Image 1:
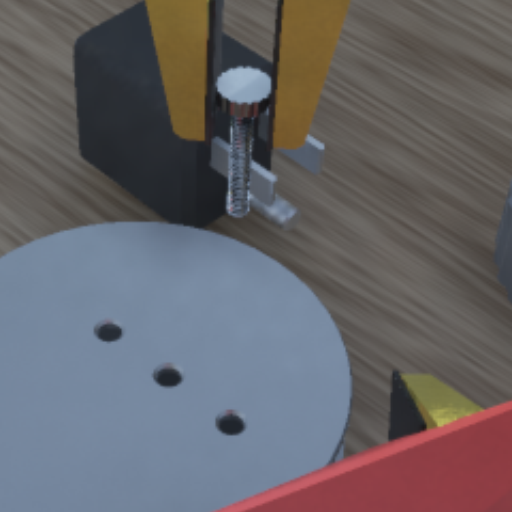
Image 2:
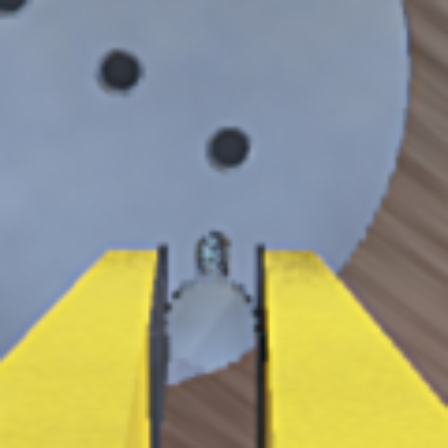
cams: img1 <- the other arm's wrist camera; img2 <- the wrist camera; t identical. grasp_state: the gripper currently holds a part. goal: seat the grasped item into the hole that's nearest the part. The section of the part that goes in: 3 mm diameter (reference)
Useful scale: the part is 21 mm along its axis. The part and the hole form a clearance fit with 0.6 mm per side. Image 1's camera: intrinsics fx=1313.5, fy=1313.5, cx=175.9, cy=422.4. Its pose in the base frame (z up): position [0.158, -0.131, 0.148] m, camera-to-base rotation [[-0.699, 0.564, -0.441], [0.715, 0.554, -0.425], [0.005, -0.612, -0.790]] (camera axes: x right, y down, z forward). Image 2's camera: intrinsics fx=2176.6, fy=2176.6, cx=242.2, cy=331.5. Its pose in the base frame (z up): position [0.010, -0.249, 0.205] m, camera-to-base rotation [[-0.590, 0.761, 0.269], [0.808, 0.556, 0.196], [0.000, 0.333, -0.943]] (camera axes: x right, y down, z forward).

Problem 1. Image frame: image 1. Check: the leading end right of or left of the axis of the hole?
Left

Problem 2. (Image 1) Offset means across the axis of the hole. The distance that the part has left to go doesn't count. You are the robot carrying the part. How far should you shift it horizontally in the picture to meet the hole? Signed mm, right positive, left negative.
+0.9 mm
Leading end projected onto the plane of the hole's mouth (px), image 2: [219, 124]
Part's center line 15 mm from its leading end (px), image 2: [211, 300]
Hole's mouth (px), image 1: [231, 422]
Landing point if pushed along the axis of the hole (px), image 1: [226, 407]
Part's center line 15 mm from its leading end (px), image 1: [242, 123]
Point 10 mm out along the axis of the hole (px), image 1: [233, 383]
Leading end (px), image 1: [237, 210]
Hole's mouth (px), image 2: [229, 150]

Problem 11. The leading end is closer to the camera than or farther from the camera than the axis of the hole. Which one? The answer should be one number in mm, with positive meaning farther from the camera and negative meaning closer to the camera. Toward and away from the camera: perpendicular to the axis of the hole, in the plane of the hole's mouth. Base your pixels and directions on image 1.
3.0

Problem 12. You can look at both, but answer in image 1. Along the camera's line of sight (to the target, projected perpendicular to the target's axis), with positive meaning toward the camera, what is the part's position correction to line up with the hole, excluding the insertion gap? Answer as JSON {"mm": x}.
{"mm": 3.0}
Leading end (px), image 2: [213, 245]
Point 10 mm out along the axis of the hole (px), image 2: [229, 175]

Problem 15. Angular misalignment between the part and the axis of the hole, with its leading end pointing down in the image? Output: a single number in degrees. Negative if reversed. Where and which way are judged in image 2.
0

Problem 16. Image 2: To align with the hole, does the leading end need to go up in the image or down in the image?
Down

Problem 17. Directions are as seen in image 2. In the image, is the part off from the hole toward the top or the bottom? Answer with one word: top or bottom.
top
